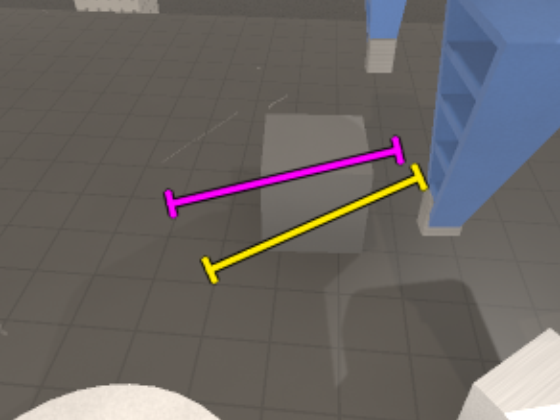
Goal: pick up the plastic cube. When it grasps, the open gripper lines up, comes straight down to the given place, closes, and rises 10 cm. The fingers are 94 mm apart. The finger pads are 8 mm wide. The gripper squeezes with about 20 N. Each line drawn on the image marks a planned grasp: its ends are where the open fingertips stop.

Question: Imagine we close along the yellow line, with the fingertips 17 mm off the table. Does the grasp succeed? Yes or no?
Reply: No
